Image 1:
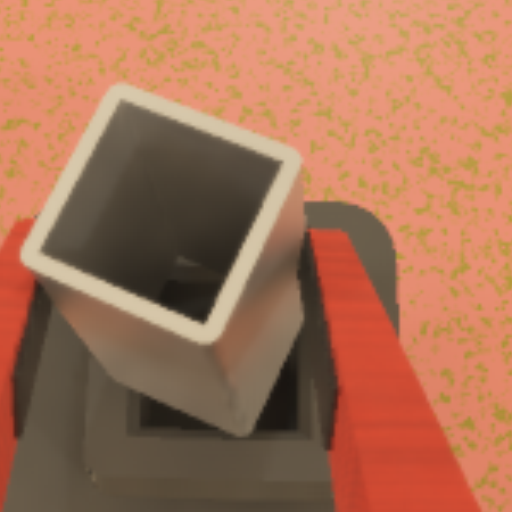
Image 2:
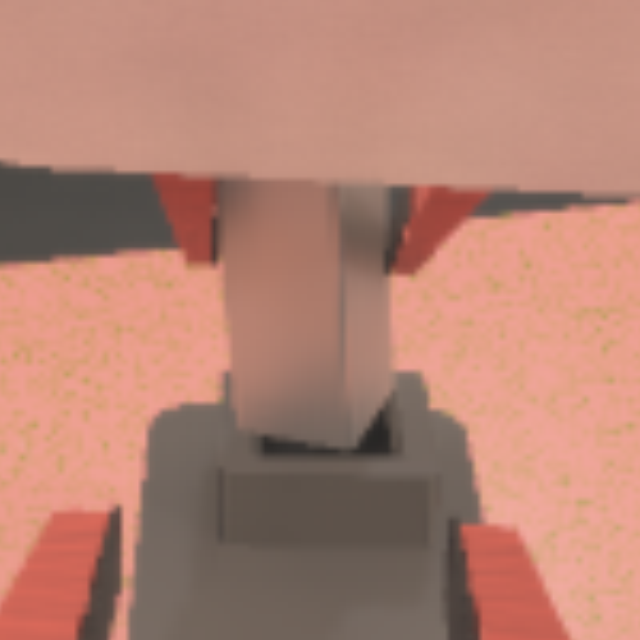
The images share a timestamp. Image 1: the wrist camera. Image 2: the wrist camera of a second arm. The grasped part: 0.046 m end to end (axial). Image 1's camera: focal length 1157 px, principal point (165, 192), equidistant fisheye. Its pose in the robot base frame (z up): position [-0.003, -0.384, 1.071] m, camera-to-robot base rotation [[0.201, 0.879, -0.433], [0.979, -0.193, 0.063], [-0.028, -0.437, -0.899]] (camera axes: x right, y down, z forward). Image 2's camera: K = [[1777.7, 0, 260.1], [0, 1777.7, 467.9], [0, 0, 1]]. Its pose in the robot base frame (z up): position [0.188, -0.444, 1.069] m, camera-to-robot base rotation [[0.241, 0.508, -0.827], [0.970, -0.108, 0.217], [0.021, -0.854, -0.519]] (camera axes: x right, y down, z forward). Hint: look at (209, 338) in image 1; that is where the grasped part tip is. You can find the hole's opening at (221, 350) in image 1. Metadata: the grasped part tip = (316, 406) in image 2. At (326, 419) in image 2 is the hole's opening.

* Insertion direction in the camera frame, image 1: [0.03, 0.44, 0.90]
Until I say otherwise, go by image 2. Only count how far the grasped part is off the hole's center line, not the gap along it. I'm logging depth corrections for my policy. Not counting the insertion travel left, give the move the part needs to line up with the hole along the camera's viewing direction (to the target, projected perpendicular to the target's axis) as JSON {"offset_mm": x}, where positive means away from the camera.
{"offset_mm": -1.0}
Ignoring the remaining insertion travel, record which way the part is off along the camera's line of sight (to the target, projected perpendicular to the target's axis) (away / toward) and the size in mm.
Away, 1.0 mm
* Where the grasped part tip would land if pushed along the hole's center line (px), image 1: (209, 342)
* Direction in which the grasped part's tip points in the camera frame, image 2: [0.08, 0.81, 0.57]
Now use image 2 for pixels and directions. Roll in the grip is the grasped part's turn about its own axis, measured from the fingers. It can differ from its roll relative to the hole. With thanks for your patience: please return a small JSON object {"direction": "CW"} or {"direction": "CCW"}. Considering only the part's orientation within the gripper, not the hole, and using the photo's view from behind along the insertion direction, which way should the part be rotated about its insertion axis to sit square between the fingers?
{"direction": "CCW"}
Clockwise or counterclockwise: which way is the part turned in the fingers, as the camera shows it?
clockwise
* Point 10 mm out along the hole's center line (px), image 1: (222, 325)
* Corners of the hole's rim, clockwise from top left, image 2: (262, 387), (385, 389), (394, 453), (262, 450)
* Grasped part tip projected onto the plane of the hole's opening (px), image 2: (316, 415)
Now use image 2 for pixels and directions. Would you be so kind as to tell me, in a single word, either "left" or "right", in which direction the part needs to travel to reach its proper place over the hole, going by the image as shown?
right
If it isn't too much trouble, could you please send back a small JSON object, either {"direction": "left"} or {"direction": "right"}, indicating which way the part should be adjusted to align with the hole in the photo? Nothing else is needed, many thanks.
{"direction": "right"}
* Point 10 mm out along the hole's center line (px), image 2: (328, 363)
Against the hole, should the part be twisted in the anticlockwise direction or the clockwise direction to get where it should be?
anticlockwise
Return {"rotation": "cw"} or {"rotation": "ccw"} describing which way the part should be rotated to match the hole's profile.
{"rotation": "ccw"}
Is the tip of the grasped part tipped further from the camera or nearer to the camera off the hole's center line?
Further
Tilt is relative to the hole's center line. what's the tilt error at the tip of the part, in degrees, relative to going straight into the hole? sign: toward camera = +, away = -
-4°
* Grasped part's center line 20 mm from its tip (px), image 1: (192, 291)
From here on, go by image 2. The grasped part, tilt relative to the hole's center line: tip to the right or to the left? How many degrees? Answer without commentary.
6° right
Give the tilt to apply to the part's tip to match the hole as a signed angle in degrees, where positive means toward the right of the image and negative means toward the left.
-6°
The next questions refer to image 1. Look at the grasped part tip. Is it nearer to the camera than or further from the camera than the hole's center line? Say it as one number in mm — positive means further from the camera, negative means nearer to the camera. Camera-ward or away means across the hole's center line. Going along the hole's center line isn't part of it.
+1.0
